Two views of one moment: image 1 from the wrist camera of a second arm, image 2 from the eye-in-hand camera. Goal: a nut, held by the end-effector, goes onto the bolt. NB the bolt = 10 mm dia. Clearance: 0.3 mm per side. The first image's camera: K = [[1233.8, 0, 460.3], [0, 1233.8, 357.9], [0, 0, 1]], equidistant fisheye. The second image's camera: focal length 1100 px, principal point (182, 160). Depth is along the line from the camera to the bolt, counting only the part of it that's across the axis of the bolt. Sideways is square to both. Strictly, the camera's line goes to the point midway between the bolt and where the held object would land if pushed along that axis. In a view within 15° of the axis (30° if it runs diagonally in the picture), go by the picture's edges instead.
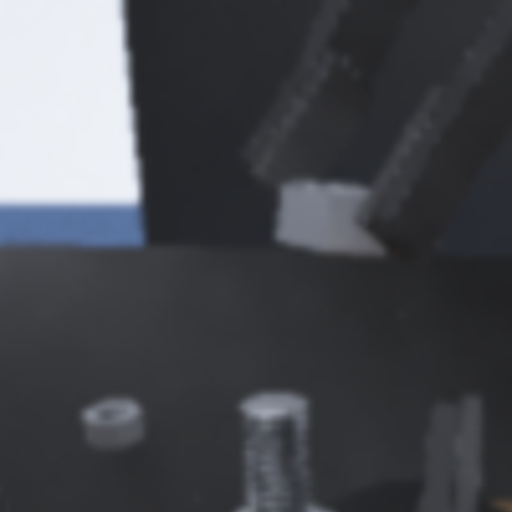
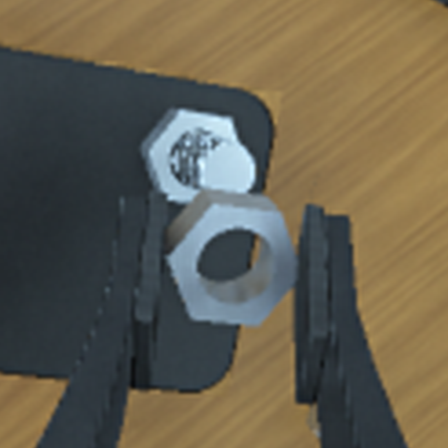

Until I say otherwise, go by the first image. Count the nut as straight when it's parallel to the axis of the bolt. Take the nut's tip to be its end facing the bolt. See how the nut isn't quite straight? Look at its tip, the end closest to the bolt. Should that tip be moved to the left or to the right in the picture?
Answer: Right
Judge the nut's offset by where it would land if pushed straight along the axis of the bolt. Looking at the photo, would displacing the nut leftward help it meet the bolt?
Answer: Yes
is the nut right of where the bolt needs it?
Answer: yes
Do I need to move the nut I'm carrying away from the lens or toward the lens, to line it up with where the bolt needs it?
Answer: I need to move it toward the lens.
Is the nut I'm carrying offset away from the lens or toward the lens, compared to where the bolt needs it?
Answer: It's offset away from the lens.
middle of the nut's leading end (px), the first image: (336, 246)
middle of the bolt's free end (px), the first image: (274, 403)
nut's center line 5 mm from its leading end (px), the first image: (340, 213)
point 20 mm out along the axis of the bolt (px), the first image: (269, 275)
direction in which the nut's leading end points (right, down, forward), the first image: [-0.13, 0.97, 0.20]
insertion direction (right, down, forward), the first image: [-0.01, 0.96, 0.28]
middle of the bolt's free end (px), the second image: (228, 172)
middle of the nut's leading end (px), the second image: (223, 246)
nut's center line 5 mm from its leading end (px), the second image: (230, 257)
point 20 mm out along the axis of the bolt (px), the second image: (265, 189)
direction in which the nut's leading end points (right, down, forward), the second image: [-0.15, -0.24, 0.96]
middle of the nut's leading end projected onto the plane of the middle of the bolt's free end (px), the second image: (185, 218)
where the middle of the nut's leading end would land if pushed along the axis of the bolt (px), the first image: (339, 398)
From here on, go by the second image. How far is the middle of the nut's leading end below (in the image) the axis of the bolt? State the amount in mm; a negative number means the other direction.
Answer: 10
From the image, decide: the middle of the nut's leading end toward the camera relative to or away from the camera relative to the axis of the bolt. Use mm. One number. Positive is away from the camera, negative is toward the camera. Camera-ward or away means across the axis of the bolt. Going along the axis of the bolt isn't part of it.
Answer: -2
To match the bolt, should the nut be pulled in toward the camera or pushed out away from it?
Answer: Pushed out
